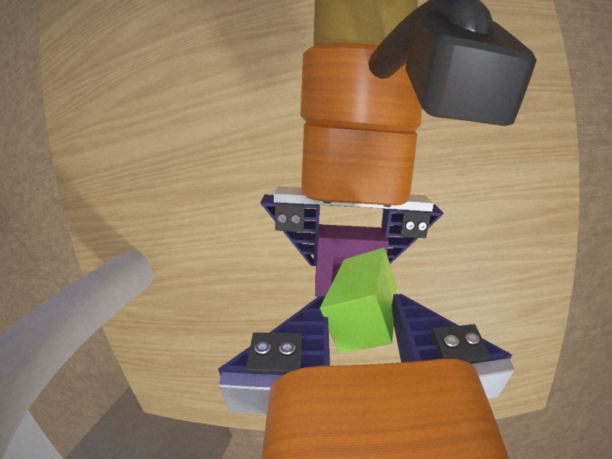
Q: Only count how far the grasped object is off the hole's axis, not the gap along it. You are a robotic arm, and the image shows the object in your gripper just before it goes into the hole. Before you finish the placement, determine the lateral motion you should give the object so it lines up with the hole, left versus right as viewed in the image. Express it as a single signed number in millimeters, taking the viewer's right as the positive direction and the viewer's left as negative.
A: -11 mm

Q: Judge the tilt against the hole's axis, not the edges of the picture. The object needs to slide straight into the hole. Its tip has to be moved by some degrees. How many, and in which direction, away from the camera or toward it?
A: 6 degrees, toward the camera.

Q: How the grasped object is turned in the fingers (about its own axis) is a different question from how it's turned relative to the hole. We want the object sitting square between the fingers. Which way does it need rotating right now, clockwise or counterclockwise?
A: It needs rotating clockwise, by 21°.

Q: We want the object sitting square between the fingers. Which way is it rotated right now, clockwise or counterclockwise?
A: Right now it's rotated counterclockwise, by 21°.

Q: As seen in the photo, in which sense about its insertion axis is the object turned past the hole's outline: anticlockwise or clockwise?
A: anticlockwise

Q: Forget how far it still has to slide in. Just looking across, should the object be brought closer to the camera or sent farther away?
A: farther away

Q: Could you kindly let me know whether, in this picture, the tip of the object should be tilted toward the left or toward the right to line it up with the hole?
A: The tip should be tilted toward the left.
